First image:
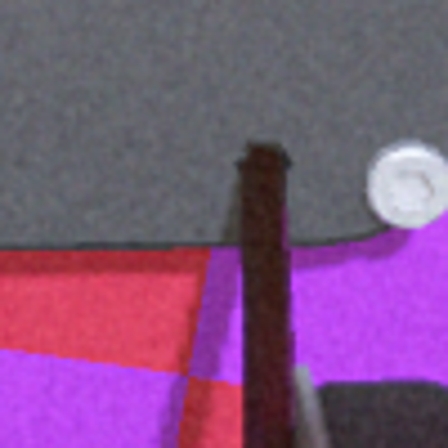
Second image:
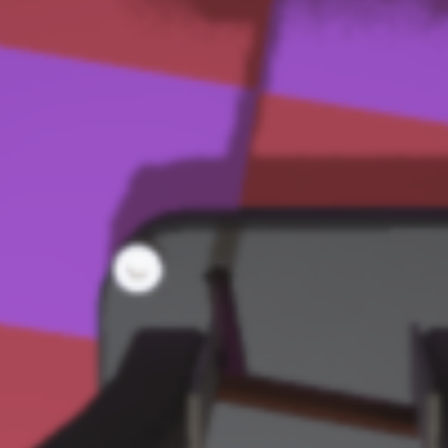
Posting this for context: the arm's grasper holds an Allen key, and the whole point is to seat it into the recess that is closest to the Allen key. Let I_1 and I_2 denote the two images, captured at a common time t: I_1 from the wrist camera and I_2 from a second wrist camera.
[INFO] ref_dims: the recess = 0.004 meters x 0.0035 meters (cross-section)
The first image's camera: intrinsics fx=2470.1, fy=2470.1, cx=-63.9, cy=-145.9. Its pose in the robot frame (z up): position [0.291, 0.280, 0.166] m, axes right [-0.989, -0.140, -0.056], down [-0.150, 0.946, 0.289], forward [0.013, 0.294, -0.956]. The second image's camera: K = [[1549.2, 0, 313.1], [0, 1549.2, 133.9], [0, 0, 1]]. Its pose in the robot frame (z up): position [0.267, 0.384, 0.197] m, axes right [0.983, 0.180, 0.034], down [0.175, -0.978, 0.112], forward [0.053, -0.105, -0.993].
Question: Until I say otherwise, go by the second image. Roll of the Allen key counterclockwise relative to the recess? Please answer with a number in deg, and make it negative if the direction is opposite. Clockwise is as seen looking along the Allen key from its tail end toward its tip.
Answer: -12
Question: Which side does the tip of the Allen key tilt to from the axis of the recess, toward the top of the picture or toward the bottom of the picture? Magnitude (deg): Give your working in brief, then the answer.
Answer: Tip at (219, 276)
50 mm back along its center line: (235, 389)
If it were straight, that would be at (204, 389)
The difference has a component of 0.6 px toward the bottom of the picture
At about 10.81 px/mm, that's 0.6 / 10.81 = 0.1 mm
Its tail end leans asin(0.1 / 50) = 0° that way
Answer: 0°
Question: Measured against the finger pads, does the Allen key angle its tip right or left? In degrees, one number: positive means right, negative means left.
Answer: -5
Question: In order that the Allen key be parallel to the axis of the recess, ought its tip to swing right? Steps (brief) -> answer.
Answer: Tip at (219, 276)
50 mm back along its center line: (235, 389)
If it were straight, that would be at (204, 389)
The difference has a component of 31.1 px right
At about 11.1 px/mm, that's 31.1 / 11.1 = 2.8 mm
Its tail end leans asin(2.8 / 50) = 3° that way, so its tip points left
Answer: yes
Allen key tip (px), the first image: (262, 166)
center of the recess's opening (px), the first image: (263, 164)
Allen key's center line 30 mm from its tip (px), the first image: (269, 385)
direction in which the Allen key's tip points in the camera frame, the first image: [0.11, -0.29, 0.95]
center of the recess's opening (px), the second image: (218, 276)
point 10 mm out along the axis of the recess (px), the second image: (216, 294)
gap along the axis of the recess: 0.2 mm
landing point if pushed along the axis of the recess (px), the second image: (219, 275)
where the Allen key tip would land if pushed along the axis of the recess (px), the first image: (262, 165)
